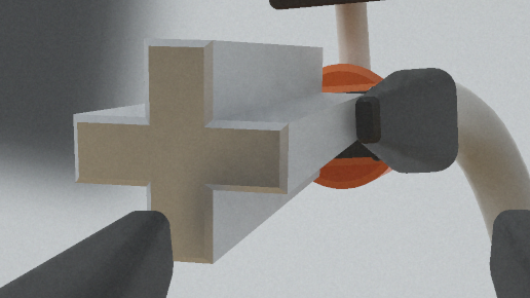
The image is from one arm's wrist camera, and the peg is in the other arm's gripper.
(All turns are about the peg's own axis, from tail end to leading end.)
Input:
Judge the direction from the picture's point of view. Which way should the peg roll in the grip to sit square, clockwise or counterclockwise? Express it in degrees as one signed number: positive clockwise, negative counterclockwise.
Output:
-5
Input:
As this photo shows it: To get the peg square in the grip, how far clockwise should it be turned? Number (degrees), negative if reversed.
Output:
-5
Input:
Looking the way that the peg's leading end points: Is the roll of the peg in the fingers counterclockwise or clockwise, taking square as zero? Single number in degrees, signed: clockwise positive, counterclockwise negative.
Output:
-5
